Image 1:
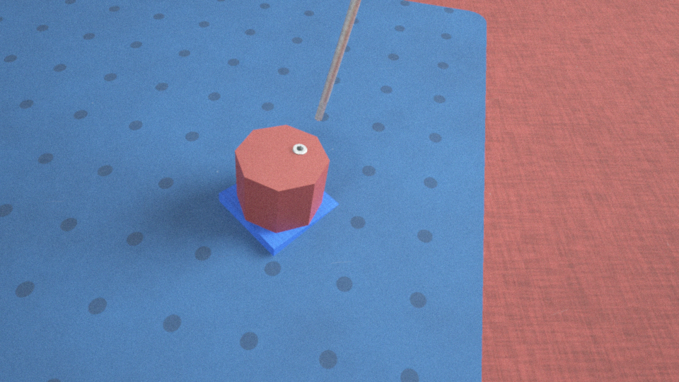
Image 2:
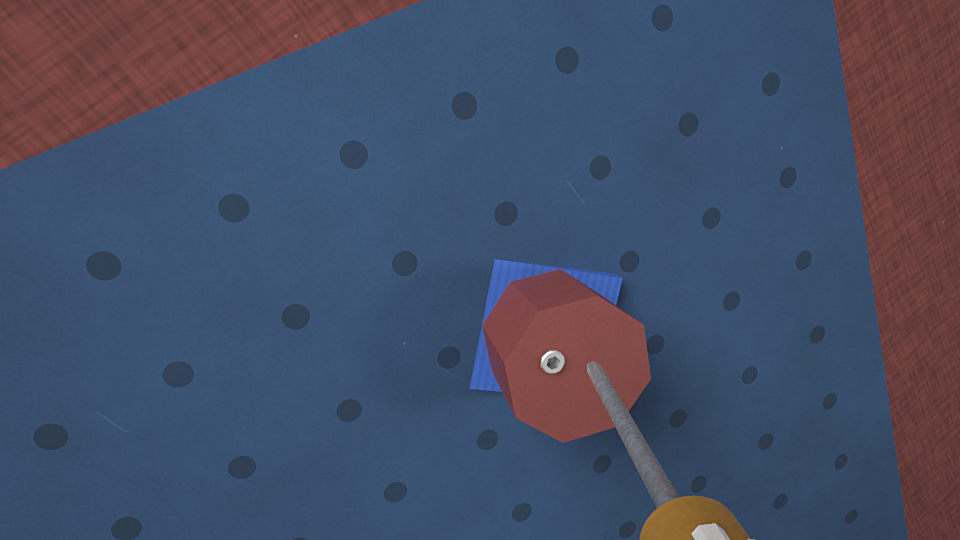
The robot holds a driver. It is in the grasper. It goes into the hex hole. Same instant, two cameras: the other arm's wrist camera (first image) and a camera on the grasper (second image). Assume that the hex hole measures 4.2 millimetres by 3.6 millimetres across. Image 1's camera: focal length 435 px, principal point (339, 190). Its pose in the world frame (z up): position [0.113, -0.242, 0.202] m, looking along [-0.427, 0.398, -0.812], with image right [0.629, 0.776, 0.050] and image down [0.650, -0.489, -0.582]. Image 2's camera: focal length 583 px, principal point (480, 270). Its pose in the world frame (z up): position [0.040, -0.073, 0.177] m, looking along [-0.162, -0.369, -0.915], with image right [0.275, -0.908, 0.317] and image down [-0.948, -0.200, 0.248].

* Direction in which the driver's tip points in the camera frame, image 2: [0.00, -0.18, 0.98]
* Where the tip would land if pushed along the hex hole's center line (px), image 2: (559, 332)
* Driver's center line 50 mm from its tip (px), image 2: (653, 475)
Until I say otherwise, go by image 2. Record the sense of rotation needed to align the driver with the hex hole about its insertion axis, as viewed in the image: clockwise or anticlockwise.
clockwise
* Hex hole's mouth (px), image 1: (299, 148)
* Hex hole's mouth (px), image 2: (553, 362)
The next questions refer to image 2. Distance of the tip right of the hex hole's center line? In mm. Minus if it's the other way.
1.7
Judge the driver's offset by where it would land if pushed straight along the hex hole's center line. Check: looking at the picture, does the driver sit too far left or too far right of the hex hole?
Too far right
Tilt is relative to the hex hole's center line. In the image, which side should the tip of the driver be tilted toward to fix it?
Left
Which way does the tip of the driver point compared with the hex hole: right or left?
Right
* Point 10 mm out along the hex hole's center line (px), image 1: (301, 133)
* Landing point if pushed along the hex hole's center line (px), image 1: (312, 158)
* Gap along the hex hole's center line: 25.4 mm
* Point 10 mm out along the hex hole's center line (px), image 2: (564, 377)
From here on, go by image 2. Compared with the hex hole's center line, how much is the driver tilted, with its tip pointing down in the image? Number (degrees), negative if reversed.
3
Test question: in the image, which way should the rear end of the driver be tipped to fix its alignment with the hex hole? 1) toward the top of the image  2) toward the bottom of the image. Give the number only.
2
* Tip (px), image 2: (593, 367)
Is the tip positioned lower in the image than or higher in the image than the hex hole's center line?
Higher
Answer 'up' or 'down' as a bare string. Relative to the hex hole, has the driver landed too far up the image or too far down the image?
up
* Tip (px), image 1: (318, 119)
